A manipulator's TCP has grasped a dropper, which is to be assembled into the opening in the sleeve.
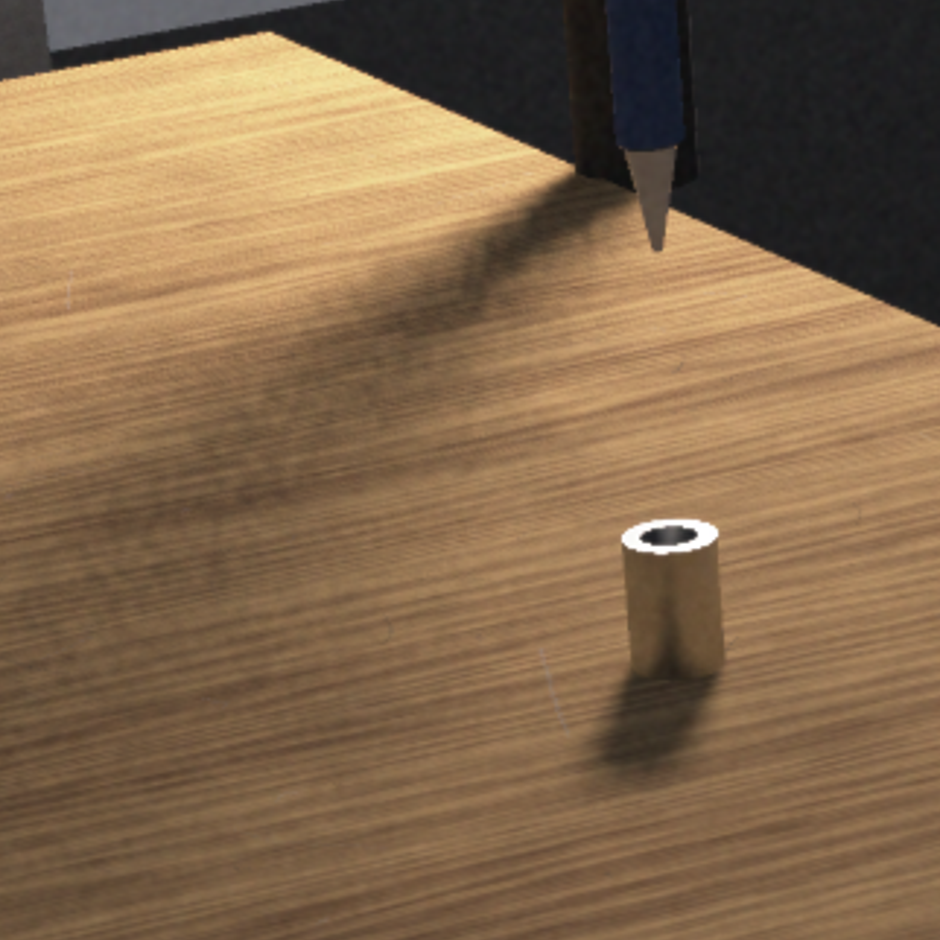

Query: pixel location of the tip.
(657, 251)
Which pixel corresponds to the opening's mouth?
(669, 535)
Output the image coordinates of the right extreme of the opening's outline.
(699, 533)
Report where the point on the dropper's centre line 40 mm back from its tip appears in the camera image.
(644, 61)
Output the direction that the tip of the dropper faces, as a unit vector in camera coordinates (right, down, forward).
[0.14, 0.94, 0.32]
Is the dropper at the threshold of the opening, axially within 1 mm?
No
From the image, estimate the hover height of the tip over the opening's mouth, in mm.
61.9 mm
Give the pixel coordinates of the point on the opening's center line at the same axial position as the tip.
(649, 255)
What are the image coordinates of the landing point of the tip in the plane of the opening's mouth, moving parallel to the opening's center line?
(677, 530)
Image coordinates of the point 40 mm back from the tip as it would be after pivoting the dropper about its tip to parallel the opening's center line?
(644, 61)
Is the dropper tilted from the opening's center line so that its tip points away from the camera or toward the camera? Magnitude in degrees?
0°
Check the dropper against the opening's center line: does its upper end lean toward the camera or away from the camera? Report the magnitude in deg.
0°
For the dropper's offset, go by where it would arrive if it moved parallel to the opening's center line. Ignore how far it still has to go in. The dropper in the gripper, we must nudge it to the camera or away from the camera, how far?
To the camera, 3.1 mm.
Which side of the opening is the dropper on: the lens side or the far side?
the far side
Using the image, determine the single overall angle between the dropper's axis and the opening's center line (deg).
0°
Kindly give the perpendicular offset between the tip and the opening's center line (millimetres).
3.6 mm
